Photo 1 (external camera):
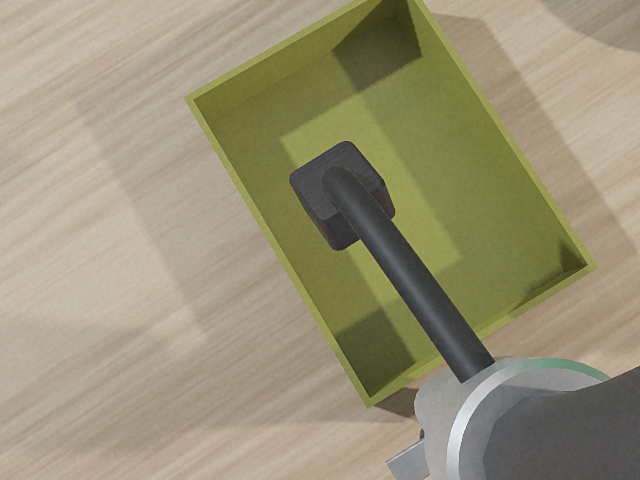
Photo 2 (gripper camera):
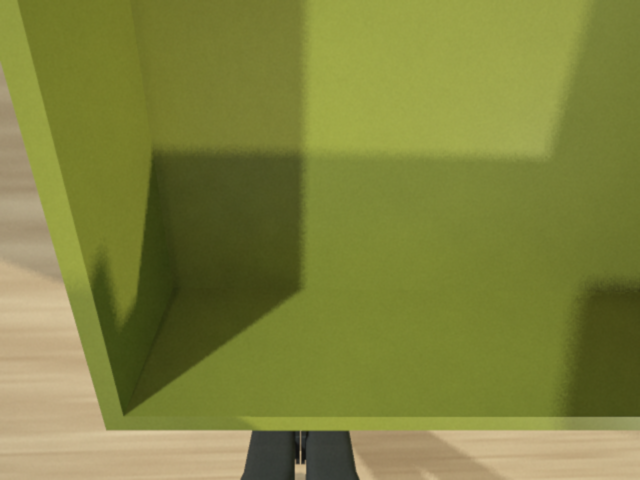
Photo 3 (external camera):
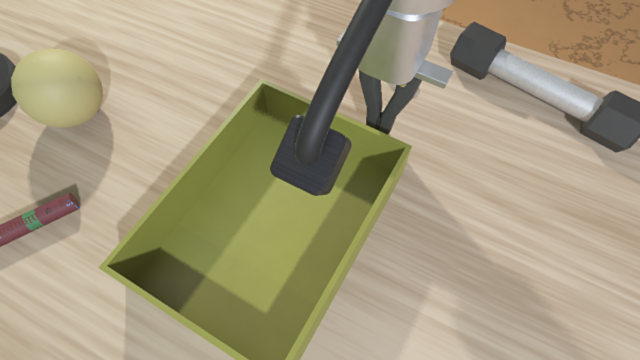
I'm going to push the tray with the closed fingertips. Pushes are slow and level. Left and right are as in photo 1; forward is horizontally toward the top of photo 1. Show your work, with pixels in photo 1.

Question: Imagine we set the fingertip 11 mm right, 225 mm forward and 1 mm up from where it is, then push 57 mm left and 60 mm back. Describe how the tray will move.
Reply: Center of mass: (382, 192)
Path: (454, 31) to (361, 127)
Looking along the push, its line passes 36 mm right of the center of mass.
Pushing on the right turns it counterclockwise.
Answer: It slides, and turns counterclockwise by about 25° (seen from above).
